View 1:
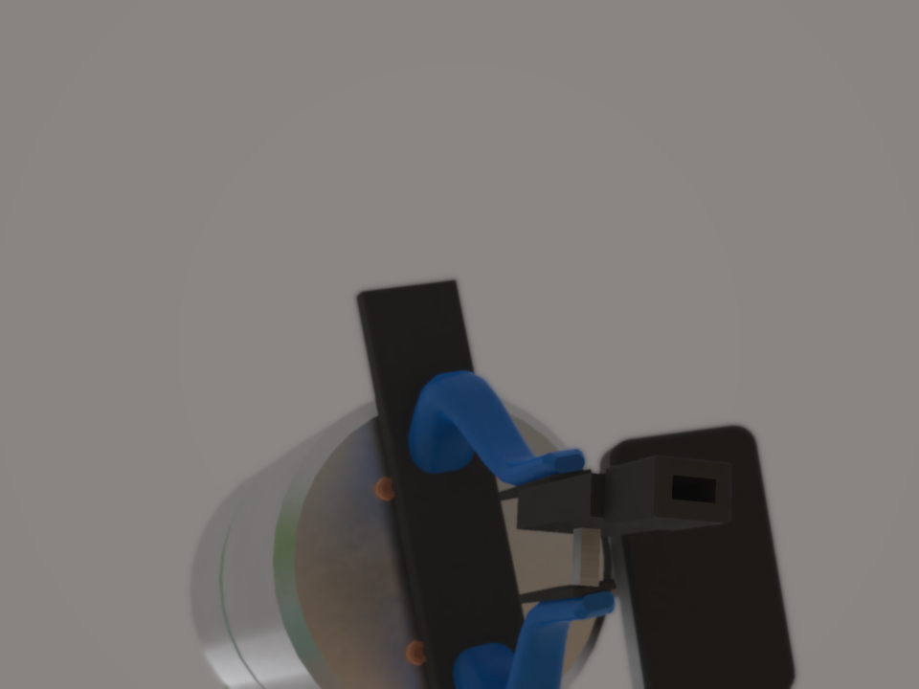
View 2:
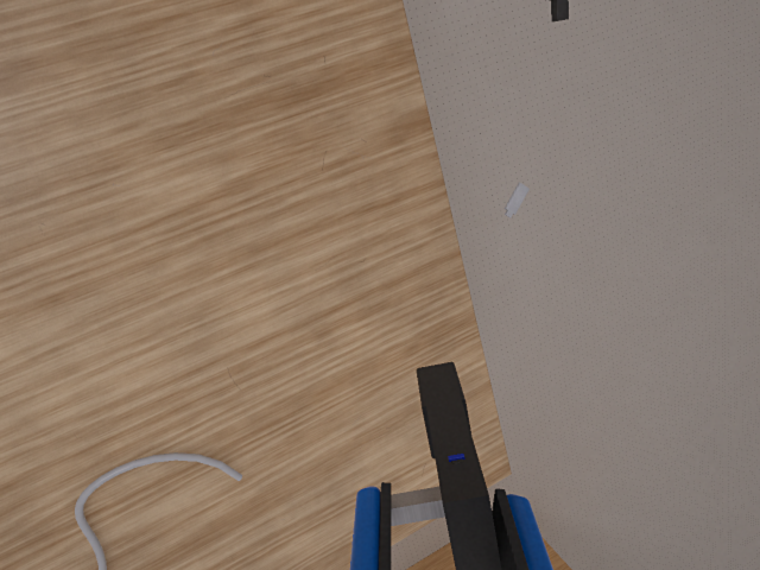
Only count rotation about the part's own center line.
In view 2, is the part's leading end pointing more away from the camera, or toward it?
Away
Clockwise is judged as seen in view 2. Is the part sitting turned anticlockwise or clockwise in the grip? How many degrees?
15 degrees anticlockwise
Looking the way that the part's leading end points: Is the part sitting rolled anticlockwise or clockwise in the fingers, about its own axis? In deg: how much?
15 degrees anticlockwise
